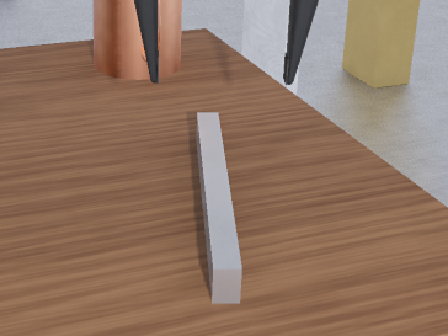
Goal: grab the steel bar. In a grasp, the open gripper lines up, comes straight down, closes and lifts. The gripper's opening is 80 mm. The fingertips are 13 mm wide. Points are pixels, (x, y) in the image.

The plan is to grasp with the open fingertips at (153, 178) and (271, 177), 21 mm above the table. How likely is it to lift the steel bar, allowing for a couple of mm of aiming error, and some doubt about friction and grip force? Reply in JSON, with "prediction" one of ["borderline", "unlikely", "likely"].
{"prediction": "borderline"}
